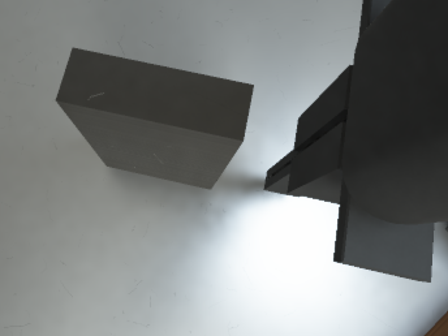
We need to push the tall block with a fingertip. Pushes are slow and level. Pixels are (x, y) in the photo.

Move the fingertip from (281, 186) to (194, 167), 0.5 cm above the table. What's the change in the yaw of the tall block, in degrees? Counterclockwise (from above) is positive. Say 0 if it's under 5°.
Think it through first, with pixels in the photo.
In the photo, it goes mostly left.
The center of mass is at (159, 137). Projected to the push's height, it's at (162, 159).
The push's line passes through the center of mass.
Pushing left, through the center of mass, slides it with almost no turn.
Answer: 0
